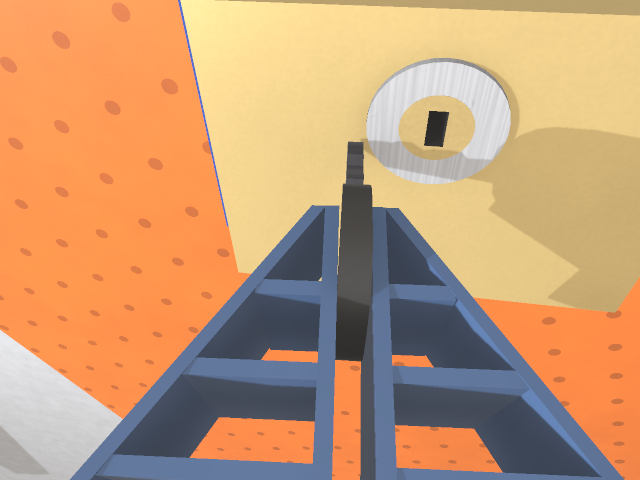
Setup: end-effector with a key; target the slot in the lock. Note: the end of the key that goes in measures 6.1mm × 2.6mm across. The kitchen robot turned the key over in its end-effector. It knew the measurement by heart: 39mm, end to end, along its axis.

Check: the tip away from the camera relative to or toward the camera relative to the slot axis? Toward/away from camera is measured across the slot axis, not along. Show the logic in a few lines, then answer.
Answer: Tip at (355,146), slot at (436,129)
Gap along the axis ≈ 0.3 mm
Pushed straight in, it lands at (355,145)
Its miss has a component of 21.0 px away from the camera
Scale that way ≈ 5.1 px/mm
Offset = 21.0 / 5.1 = 4.1 mm
Answer: Away

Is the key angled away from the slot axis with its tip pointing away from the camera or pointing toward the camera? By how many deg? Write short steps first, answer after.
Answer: If it were straight, the key would be seen about 35° from end-on
It's seen about 34° from end-on
Its rear end leans 35 - 34 = 1° toward the camera, so its tip points away from the camera
Answer: 1 deg away

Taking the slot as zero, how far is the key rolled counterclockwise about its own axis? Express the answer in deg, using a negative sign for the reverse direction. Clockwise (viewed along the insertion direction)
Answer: -2

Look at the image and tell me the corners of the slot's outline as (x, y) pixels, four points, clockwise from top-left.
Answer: (429,110), (449,111), (442,146), (423,145)

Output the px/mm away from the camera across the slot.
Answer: 5.4

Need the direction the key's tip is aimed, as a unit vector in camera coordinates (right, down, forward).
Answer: [0.07, -0.71, 0.71]

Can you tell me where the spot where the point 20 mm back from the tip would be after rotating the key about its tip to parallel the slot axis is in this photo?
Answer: (340,226)
